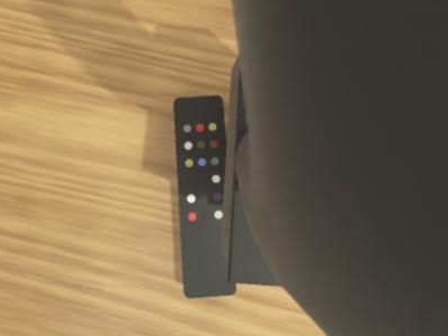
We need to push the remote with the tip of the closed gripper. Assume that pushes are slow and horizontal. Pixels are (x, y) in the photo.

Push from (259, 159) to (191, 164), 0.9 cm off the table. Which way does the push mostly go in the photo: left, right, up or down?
left

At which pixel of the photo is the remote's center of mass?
(204, 190)

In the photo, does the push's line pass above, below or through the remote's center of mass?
Above it

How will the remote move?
It slides, and turns counterclockwise by about 25° (seen from above).
